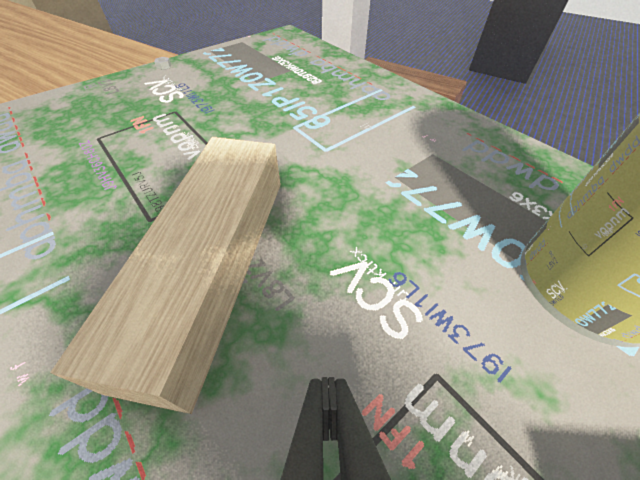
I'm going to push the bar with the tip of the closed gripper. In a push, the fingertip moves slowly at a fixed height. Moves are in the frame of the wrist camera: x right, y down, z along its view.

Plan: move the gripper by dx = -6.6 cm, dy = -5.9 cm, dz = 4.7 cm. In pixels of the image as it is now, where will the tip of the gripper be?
(200, 236)

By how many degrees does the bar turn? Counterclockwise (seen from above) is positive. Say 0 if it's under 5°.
0

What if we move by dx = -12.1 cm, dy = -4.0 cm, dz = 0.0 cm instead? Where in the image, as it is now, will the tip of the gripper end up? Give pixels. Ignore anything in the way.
(10, 283)
